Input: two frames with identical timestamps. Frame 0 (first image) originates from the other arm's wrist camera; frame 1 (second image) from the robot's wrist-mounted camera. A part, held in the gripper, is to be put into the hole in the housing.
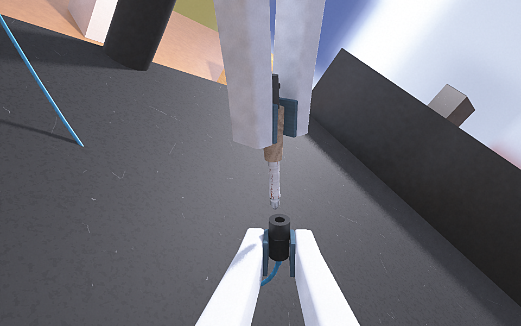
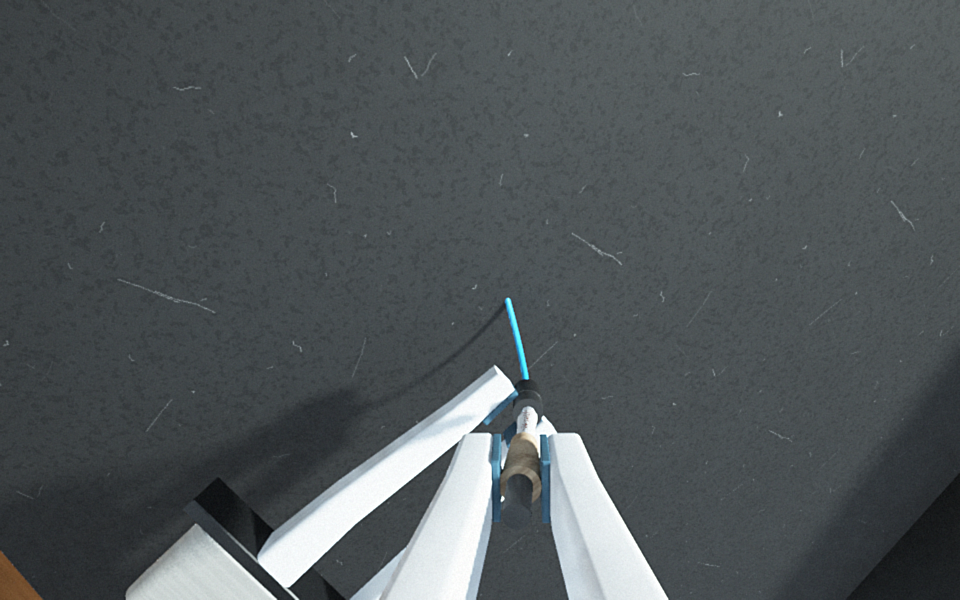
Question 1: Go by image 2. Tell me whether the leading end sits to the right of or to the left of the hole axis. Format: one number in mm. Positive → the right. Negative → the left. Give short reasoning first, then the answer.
Leading end at (528, 410), hole at (527, 413)
Gap along the axis ≈ 5.5 mm
Pushed straight in, it lands at (528, 404)
Its miss has a component of 0.6 px to the right
Scale that way ≈ 2.6 px/mm
Offset = 0.6 / 2.6 = 0.2 mm
So: 0.2
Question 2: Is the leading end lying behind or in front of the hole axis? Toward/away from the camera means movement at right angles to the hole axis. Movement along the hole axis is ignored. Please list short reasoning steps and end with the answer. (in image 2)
Image 2: leading end at (528, 410), hole at (527, 413)
Image 1: leading end at (275, 208), hole at (279, 219)
Let g be the gap along the axis, d the offset away from image 2's camera, and s the offset to the right in image 2
s ≈ 0.2 mm
In image 2 it looks -1.1 mm out along the axis: 0.38 g + 0.92 d = -1.1
In image 1 it looks 5.9 mm out along the axis: 0.84 g - 0.34 d + 0.42 s = 5.9
Solving: g = 5.5 mm, d = -3.5 mm
So: in front
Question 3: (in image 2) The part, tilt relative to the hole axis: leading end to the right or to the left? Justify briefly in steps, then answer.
Leading end at (528, 410)
50 mm back along its center line: (520, 475)
If it were straight, that would be at (531, 476)
The difference has a component of 11.0 px to the left
At about 3.47 px/mm, that's 11.0 / 3.47 = 3.2 mm
Its tail end leans asin(3.2 / 50) = 4° that way, so its leading end points to the right
So: right
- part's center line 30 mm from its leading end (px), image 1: (273, 158)
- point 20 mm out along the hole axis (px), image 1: (280, 186)
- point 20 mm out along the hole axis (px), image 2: (529, 435)
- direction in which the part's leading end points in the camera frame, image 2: [0.13, -0.19, 0.97]
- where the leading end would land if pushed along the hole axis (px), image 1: (275, 217)
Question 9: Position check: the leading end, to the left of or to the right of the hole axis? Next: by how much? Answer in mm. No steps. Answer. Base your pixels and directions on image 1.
left, 2.5 mm
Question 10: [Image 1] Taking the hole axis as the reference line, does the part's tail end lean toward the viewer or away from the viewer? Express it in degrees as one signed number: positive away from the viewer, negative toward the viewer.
-3
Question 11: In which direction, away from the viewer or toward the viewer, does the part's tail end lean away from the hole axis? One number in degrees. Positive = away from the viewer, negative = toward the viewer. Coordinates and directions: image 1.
-3
